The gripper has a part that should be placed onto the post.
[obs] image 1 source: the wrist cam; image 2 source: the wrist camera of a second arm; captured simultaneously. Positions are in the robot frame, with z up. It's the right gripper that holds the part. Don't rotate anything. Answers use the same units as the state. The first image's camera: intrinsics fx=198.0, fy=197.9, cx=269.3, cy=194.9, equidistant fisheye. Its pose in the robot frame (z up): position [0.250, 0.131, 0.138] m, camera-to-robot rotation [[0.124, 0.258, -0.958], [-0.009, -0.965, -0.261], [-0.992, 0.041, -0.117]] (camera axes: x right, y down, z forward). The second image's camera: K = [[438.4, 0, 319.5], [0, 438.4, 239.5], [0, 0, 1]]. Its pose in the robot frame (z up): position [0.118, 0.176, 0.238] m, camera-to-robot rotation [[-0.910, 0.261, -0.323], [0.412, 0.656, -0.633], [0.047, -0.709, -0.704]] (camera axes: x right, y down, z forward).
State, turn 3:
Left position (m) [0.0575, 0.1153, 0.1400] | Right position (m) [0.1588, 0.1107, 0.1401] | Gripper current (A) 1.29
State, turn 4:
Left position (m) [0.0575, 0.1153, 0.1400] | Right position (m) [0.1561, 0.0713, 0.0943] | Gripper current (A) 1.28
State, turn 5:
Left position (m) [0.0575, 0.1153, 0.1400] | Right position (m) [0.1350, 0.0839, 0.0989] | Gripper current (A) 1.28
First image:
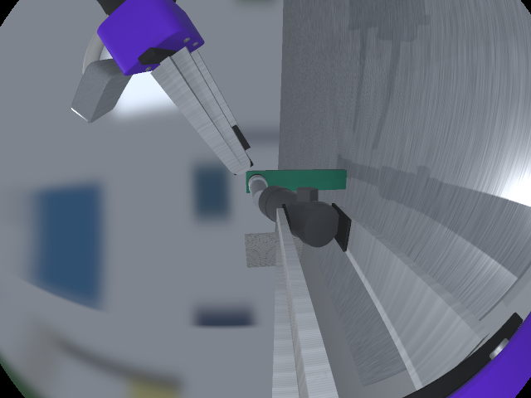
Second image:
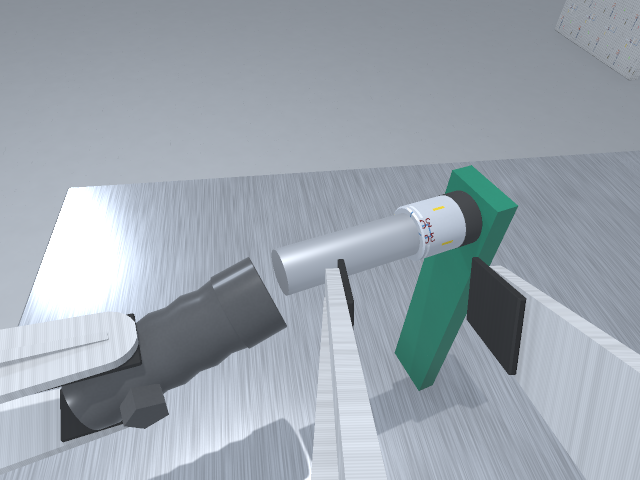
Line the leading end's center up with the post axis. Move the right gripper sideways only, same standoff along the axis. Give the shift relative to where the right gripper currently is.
[0.0000, 0.0010, 0.0095]
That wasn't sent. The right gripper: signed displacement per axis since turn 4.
[-0.0211, 0.0126, 0.0046]
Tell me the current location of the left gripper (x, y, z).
[0.0575, 0.1153, 0.1400]
